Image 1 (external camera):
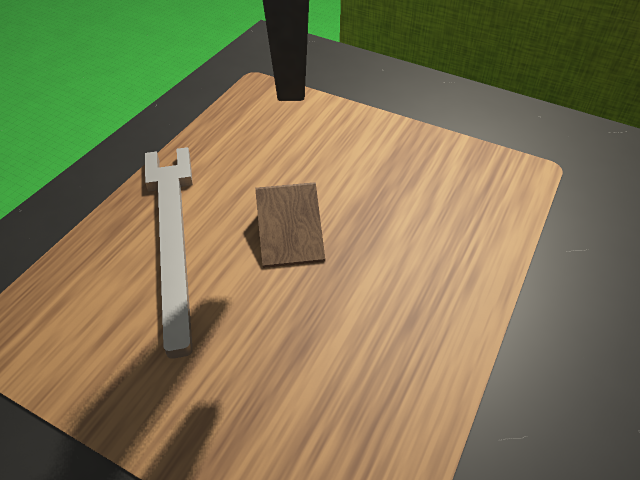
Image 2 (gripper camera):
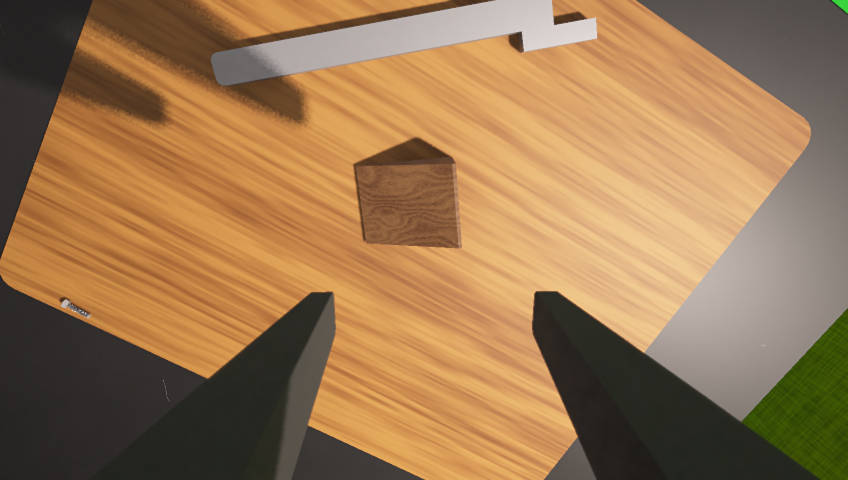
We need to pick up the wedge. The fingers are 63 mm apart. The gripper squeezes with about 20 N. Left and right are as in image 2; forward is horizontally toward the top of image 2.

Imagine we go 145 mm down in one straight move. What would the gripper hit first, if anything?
The wedge
